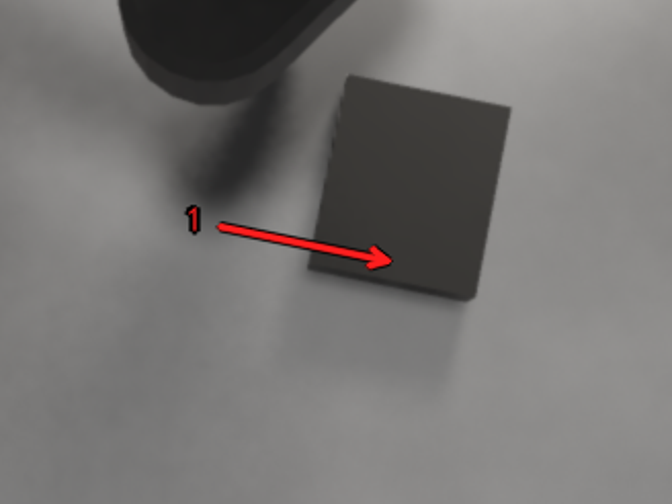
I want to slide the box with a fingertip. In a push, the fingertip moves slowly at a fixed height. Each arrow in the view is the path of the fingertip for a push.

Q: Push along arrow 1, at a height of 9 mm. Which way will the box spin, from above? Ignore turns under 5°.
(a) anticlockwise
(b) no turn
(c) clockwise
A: a
